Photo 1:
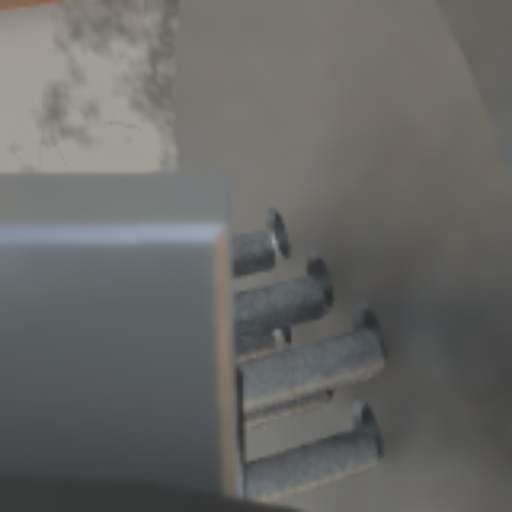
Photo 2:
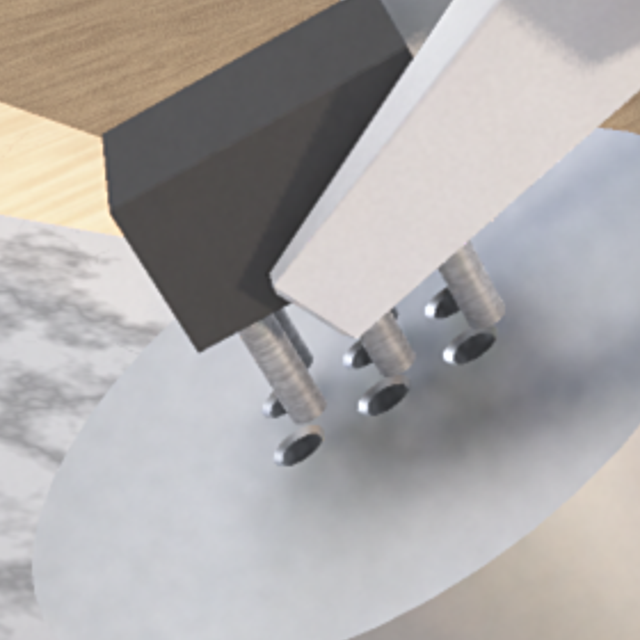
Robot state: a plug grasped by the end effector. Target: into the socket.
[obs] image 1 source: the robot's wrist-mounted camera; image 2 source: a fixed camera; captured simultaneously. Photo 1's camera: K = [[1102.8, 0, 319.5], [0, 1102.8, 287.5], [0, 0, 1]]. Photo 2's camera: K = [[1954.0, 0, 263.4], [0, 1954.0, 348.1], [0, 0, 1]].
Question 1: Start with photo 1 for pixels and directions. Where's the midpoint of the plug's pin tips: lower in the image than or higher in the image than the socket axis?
lower

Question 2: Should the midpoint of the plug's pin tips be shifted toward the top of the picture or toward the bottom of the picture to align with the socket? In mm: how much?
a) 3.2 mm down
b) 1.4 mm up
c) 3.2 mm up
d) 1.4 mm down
b

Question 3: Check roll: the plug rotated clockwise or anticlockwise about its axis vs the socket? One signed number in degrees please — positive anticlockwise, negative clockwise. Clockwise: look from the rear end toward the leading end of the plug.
0

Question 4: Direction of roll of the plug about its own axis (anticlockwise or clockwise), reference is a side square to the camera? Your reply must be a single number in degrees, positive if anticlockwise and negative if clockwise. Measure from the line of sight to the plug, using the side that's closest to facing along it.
-36

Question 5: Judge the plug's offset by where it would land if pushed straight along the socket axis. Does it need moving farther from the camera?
Yes.

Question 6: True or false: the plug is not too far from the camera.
True

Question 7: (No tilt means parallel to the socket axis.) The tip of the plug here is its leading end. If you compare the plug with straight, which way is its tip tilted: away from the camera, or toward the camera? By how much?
Away from the camera, 3 degrees

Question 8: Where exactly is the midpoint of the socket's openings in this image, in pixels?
(320, 329)

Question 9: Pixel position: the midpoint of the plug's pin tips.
(314, 344)

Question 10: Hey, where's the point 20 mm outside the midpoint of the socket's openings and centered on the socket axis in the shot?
(149, 372)

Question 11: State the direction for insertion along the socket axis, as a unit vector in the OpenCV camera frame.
[0.91, -0.22, 0.36]

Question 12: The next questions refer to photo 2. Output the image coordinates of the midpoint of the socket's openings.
(376, 371)

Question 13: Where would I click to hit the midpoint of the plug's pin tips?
(389, 342)

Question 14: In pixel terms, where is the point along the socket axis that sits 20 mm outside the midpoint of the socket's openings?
(292, 248)

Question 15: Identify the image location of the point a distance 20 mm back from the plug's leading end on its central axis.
(313, 211)

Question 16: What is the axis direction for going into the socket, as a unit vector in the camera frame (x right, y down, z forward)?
[0.52, 0.73, 0.44]

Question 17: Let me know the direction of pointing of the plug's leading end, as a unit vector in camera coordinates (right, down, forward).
[0.47, 0.77, 0.43]

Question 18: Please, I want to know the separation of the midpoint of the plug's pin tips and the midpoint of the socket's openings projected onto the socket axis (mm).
2.2

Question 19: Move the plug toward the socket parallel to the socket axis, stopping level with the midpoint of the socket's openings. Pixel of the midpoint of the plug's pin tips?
(398, 355)

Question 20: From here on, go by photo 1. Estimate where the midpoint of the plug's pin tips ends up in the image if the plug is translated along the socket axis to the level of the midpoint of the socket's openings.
(332, 339)
